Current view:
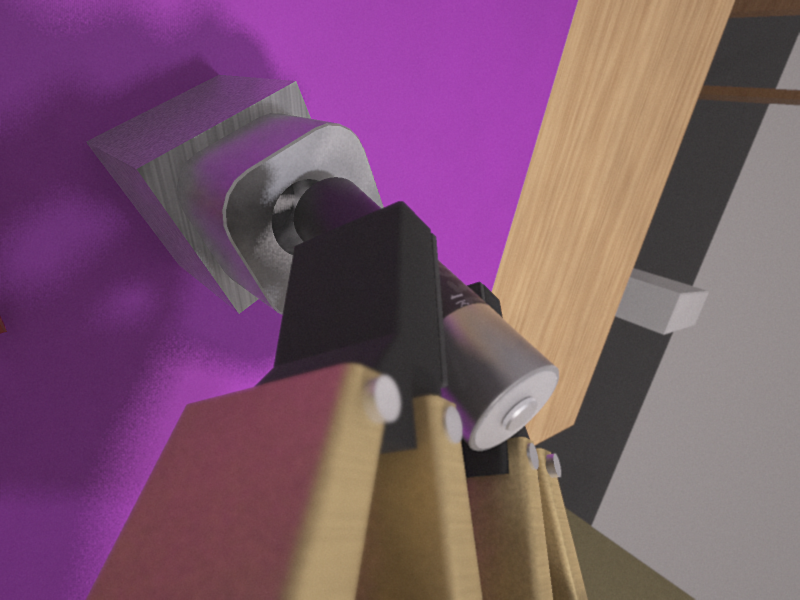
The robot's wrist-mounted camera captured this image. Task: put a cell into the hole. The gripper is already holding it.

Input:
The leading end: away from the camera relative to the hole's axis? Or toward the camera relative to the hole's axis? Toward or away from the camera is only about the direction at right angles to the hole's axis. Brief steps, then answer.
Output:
Leading end at (328, 212), hole at (307, 219)
Gap along the axis ≈ 3.8 mm
Pushed straight in, it lands at (319, 208)
Its miss has a component of 8.0 px away from the camera
Scale that way ≈ 3.42 px/mm
Offset = 8.0 / 3.42 = 2.3 mm
So: away
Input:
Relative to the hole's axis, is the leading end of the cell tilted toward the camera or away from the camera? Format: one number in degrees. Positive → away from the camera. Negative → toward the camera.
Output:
1
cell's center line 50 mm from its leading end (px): (457, 348)
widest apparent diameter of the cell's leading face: 76 px
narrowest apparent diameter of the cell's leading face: 60 px
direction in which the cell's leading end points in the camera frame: [-0.54, -0.59, 0.60]
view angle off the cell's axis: 39°
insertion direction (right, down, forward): [-0.68, -0.35, 0.64]
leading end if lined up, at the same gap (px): (316, 222)
